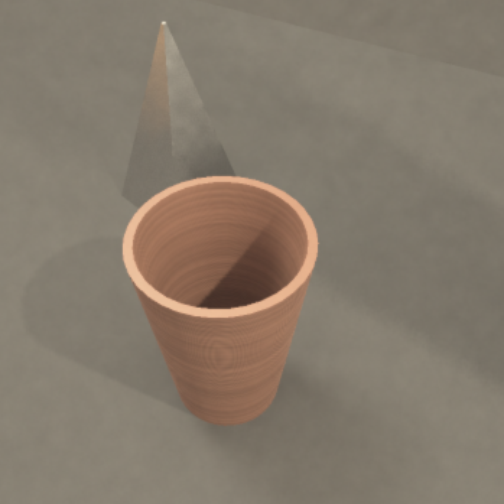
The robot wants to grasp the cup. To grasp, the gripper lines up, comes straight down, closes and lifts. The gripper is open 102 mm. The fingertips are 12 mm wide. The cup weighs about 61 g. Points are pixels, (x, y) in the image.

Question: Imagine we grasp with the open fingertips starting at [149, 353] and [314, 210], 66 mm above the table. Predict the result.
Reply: It's held firmly, and lifts cleanly.
